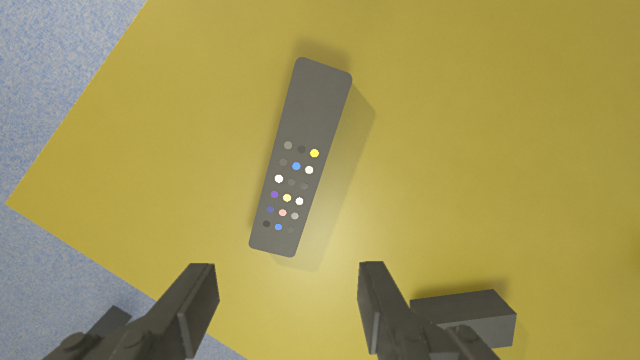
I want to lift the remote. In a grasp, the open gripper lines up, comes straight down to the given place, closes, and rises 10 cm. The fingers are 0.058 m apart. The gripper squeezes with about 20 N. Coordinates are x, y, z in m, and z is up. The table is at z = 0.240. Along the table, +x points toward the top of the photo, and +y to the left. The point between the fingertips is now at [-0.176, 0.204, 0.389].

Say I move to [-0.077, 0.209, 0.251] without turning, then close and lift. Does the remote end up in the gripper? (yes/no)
no
